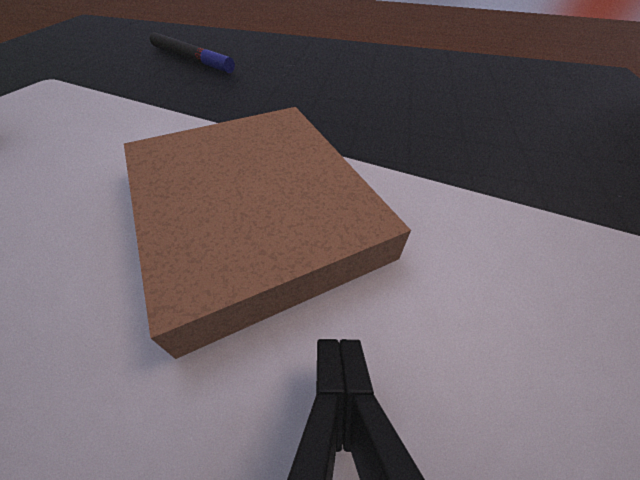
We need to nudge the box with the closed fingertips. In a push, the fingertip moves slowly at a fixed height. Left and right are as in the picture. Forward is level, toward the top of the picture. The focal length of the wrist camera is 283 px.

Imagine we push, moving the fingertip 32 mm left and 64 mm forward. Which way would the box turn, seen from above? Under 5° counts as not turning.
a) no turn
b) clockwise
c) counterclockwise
a
